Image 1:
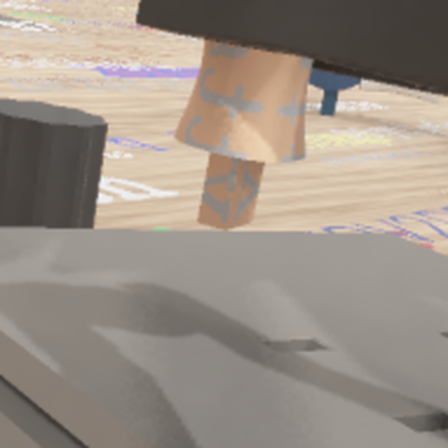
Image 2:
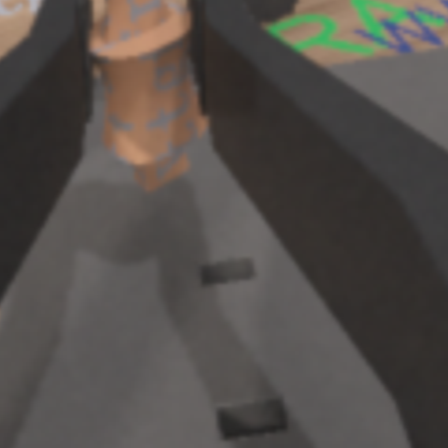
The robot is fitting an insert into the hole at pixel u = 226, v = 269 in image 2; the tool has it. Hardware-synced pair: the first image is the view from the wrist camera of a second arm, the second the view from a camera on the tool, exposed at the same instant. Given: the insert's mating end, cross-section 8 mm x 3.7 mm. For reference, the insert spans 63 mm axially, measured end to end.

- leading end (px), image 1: (224, 223)
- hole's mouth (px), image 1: (296, 344)
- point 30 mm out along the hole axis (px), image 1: (354, 83)
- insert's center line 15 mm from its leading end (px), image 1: (251, 90)
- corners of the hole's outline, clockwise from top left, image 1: (258, 339), (311, 336), (333, 348), (279, 351)
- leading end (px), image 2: (162, 175)
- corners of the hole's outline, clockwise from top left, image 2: (198, 263), (251, 255), (256, 276), (201, 285)
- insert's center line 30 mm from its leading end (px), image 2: (135, 8)
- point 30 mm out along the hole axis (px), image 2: (200, 102)
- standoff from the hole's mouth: 12.3 mm
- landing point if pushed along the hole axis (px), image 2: (173, 238)
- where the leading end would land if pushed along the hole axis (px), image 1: (206, 323)

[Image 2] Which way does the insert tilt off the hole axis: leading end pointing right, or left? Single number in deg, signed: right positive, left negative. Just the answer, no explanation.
0

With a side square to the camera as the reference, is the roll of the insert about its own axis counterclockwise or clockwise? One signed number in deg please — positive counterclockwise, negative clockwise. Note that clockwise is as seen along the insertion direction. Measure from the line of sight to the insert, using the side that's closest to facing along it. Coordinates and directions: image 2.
27

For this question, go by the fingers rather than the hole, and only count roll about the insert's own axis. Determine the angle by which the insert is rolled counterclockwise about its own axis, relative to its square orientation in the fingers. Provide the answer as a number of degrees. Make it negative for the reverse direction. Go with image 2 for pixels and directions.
30

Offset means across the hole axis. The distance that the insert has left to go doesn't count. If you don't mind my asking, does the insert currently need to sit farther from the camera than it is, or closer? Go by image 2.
closer

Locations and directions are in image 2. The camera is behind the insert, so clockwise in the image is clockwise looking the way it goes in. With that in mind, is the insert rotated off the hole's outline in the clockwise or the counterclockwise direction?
It's rotated off in the counterclockwise direction.

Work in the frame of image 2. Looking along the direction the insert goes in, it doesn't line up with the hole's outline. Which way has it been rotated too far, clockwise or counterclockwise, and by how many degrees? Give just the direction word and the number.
counterclockwise 30

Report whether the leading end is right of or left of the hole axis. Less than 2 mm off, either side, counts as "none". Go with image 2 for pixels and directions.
left
